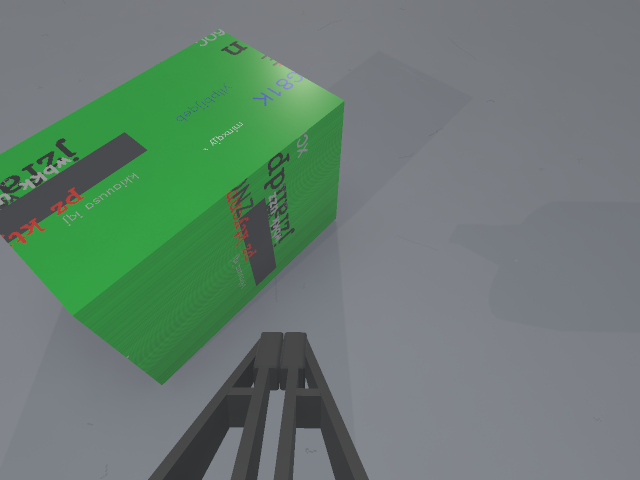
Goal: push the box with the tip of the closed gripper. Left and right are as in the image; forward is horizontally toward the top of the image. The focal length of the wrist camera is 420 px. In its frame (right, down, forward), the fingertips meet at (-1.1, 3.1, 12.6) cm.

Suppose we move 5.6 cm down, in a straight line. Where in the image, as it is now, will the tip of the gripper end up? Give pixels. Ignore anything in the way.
(292, 387)

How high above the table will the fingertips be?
2.7 cm

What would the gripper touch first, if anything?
Nothing

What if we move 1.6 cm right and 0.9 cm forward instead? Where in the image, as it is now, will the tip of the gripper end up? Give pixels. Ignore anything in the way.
(336, 314)

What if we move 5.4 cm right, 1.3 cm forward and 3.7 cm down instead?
(427, 342)
